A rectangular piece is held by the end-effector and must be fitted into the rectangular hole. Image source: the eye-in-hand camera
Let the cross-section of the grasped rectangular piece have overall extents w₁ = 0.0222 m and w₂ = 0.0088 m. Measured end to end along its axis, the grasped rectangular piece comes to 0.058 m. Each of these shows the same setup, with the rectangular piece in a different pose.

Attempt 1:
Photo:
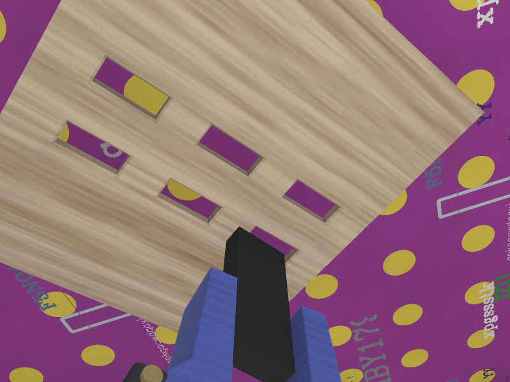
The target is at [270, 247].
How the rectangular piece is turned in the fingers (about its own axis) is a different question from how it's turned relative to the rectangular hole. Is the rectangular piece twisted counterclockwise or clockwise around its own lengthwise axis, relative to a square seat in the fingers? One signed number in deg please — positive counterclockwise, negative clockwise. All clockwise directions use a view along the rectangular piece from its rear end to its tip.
-8

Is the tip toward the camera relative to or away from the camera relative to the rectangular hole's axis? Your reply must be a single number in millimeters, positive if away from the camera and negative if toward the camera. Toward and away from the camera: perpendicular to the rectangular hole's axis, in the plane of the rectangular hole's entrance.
-3

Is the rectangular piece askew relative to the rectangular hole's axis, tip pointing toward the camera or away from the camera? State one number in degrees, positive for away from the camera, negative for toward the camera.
5

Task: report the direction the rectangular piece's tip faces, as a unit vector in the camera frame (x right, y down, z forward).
[0.00, -0.47, 0.88]

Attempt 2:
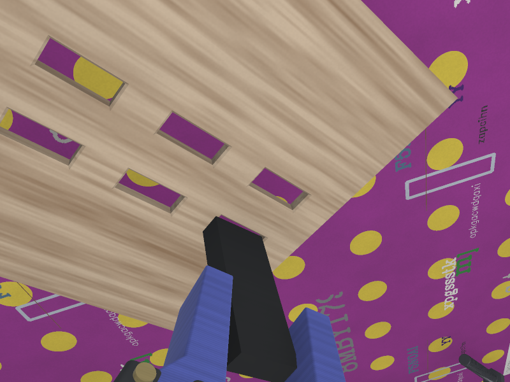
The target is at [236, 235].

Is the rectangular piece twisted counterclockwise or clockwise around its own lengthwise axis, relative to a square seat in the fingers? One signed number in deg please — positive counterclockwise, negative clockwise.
-9

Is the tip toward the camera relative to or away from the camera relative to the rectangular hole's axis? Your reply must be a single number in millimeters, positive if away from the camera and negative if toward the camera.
-1

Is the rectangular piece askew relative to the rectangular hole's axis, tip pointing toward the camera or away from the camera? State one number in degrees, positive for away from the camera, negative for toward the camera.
0

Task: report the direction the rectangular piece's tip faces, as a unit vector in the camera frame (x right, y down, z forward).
[-0.19, -0.61, 0.77]

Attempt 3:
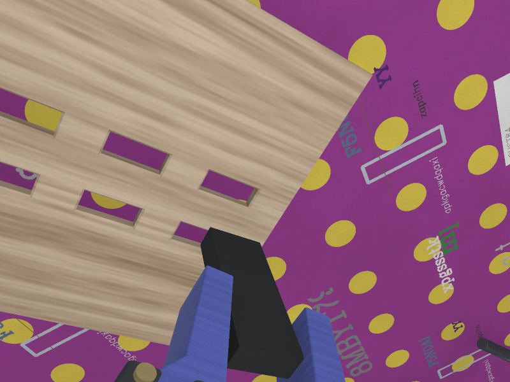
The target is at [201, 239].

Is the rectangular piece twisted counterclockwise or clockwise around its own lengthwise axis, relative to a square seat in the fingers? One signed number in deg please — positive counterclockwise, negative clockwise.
0

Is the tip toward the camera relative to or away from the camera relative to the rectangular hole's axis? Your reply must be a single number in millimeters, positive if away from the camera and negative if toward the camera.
-3

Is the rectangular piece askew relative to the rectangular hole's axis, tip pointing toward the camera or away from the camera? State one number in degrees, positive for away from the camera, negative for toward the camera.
0

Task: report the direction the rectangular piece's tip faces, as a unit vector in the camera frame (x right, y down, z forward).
[-0.22, -0.50, 0.84]

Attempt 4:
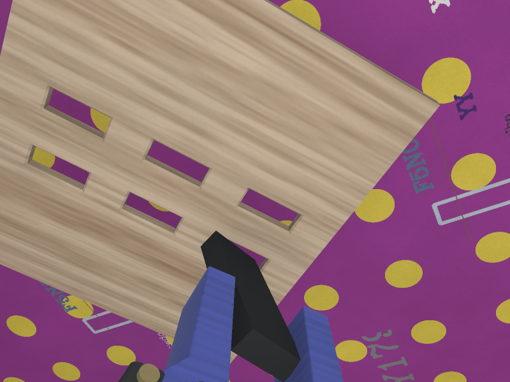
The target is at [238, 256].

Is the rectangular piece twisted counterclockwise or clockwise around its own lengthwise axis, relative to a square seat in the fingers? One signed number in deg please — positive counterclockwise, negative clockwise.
-17

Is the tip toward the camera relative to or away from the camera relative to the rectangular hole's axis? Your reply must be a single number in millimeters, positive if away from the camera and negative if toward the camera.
-3

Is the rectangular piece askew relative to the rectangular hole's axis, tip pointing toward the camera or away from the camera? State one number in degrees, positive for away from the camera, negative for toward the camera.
11

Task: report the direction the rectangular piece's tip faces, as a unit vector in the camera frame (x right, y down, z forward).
[-0.25, -0.39, 0.89]

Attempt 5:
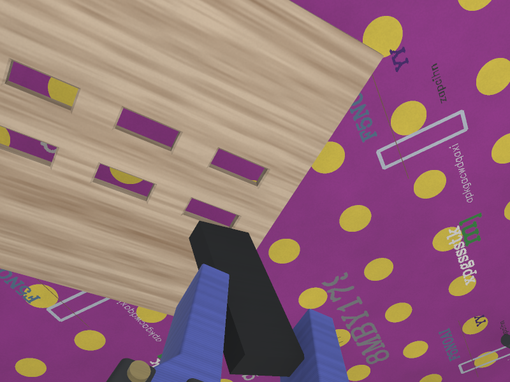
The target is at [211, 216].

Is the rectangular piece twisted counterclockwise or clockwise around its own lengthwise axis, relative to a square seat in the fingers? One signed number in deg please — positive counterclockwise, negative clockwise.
-2

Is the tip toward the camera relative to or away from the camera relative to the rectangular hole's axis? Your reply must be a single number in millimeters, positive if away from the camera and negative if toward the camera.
-5

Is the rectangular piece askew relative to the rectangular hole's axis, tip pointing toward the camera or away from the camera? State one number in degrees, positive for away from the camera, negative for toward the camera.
-6

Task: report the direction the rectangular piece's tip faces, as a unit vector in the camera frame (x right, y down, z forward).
[-0.31, -0.59, 0.75]

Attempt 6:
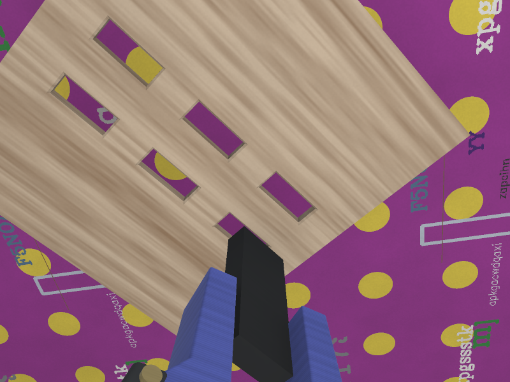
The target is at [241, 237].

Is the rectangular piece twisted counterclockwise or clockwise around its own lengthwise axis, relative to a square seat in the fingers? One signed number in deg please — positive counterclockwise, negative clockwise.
-17

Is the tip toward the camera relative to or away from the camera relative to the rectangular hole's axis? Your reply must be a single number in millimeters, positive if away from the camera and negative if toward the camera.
2

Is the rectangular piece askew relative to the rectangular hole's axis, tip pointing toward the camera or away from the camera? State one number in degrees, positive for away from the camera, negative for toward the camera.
2

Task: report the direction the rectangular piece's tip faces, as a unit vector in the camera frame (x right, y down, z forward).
[0.00, -0.45, 0.89]

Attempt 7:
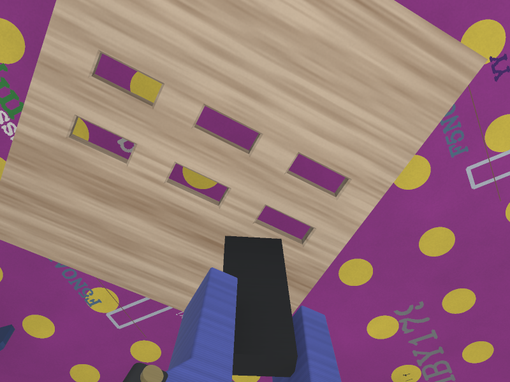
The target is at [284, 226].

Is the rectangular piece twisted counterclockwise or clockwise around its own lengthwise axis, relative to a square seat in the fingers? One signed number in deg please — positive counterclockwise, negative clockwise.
23

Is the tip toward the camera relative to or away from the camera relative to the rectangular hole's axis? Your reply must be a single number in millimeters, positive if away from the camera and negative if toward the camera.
4

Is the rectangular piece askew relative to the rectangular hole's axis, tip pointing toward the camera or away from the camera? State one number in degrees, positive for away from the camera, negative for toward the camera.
-1

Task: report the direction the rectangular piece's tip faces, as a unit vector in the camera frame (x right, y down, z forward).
[-0.03, -0.48, 0.88]

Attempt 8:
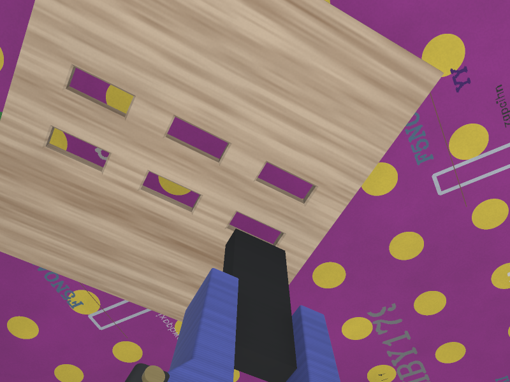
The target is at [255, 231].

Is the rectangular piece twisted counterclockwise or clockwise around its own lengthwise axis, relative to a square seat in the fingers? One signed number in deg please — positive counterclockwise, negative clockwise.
0

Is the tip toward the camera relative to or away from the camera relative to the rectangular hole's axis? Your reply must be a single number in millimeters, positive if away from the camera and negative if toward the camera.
0

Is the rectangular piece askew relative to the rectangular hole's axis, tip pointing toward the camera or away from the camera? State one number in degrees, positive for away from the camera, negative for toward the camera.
0

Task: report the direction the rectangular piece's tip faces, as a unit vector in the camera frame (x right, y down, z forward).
[0.00, -0.47, 0.88]
